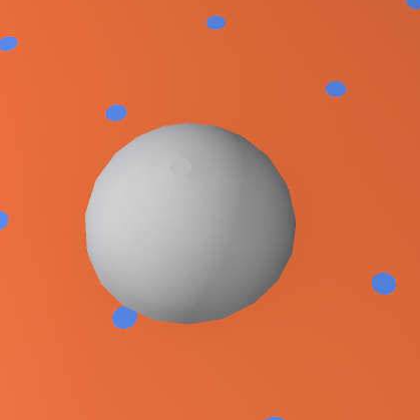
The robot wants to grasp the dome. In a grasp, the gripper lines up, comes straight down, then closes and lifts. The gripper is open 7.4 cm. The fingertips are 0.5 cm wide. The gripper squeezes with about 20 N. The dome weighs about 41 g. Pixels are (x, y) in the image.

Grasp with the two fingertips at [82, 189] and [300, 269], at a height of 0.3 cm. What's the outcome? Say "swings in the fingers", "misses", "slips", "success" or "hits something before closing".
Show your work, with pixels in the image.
Way in: clear.
The fingers overlap it by 2.9 cm from their tips.
Width at the pads: 6.2 cm
Once gripped, the pads press on it about 5° from head-on.
Weight: about 41 g
Center of mass: [188, 206], 0.2 cm horizontally from the middle of where it's gripped
The pads can hold that.
Answer: success
